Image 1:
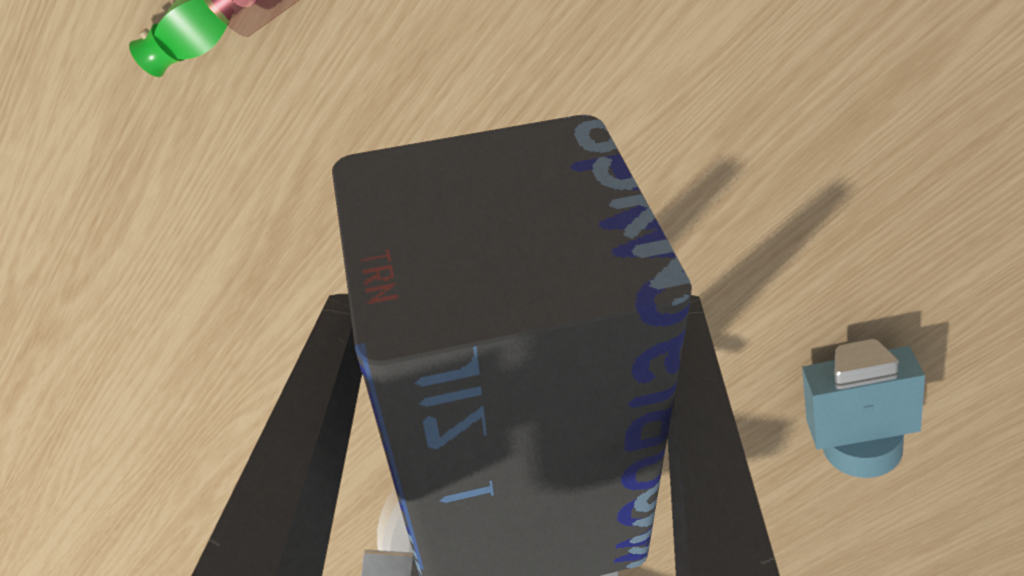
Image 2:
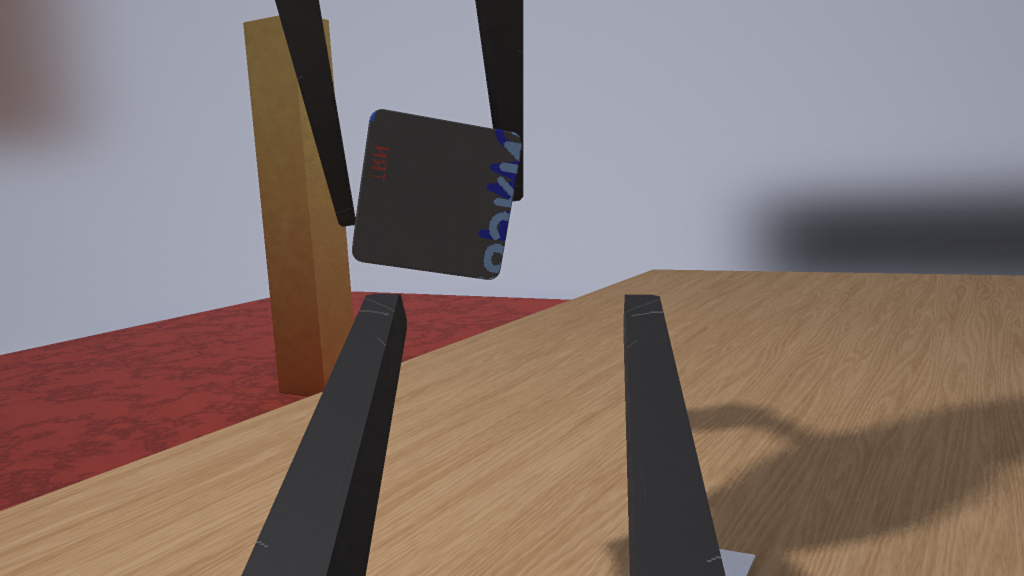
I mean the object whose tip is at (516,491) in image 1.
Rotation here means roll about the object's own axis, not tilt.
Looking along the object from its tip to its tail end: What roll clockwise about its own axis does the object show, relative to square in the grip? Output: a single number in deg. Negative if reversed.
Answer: 17
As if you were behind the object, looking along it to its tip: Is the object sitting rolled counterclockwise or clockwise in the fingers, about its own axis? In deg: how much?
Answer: 17° counterclockwise
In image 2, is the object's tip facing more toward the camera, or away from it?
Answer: Toward
